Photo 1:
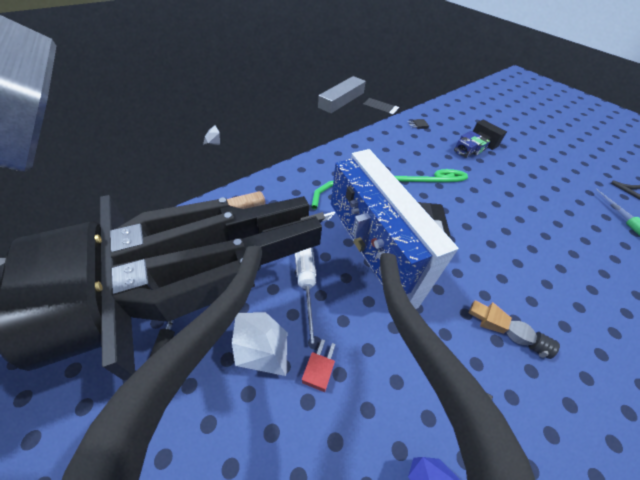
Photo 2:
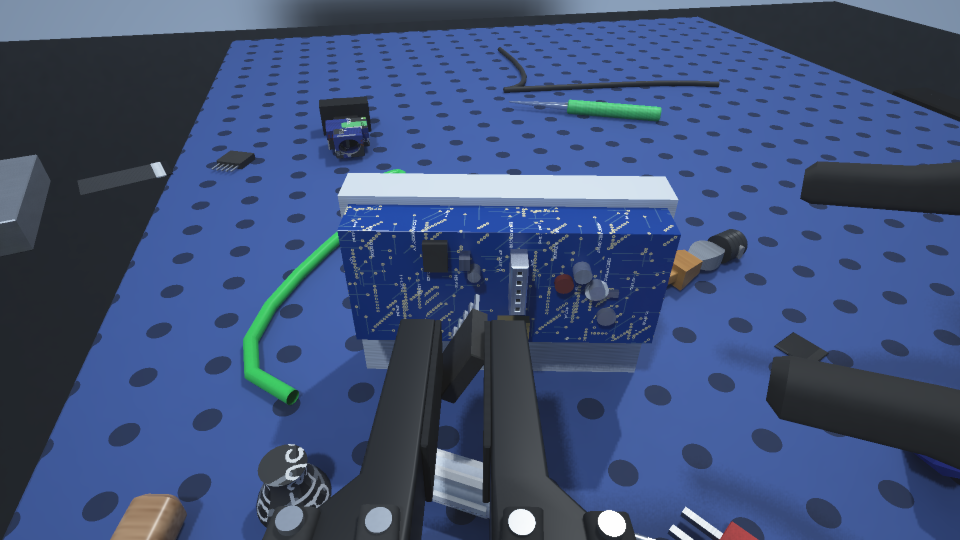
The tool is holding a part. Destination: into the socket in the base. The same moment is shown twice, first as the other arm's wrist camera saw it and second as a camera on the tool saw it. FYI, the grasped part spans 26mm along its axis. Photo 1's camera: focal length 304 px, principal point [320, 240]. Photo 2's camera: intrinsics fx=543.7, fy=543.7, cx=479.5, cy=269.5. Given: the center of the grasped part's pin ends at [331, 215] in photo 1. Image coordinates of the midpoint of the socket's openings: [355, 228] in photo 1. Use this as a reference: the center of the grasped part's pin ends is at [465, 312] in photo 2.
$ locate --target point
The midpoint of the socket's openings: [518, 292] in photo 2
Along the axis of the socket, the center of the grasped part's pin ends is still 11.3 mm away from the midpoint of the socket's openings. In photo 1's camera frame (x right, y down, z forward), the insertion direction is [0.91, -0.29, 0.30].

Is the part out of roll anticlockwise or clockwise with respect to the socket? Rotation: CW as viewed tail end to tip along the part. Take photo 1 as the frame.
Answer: clockwise

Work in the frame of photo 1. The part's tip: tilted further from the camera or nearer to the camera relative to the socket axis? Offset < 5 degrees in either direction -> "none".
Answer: none

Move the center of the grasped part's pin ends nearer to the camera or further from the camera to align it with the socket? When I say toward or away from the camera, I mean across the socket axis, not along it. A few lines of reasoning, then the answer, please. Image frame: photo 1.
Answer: Photo 1: tip at [331, 215], socket at [355, 228]
Photo 2: tip at [465, 312], socket at [518, 292]
Let g be the gap along the axis, d the offset away from photo 1's camera, and s the offset downward in photo 1
s ≈ -13.5 mm
In photo 1 it looks 13.6 mm out along the axis: 0.91 g + 0.41 d + 0.01 s = 13.6
In photo 2 it looks -15.6 mm across the axis (right is positive): -0.69 d + 0.72 s = -15.6
Solving: g = 11.3 mm, d = 8.5 mm
So: nearer

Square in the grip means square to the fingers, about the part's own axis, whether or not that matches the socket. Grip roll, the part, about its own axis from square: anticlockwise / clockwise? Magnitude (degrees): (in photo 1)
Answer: 27 degrees clockwise

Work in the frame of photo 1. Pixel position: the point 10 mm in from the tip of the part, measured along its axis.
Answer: [319, 219]

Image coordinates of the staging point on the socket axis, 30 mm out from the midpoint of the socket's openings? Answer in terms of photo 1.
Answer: [317, 239]

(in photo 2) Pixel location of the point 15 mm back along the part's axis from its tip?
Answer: [463, 349]

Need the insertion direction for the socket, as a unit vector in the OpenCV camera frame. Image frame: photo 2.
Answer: [0.01, -0.60, 0.80]

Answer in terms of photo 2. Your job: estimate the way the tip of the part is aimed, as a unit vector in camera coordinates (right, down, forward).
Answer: [0.01, -0.60, 0.80]

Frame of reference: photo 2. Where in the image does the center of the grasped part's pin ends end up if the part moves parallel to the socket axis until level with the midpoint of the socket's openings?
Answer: [467, 287]

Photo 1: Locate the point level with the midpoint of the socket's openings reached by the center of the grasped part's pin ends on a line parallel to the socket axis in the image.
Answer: [345, 211]

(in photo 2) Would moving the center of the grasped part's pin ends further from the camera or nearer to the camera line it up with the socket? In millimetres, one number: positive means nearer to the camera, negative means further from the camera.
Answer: -2.0

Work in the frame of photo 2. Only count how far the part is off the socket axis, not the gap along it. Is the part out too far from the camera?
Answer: No

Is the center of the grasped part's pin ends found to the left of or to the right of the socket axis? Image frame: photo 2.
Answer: left
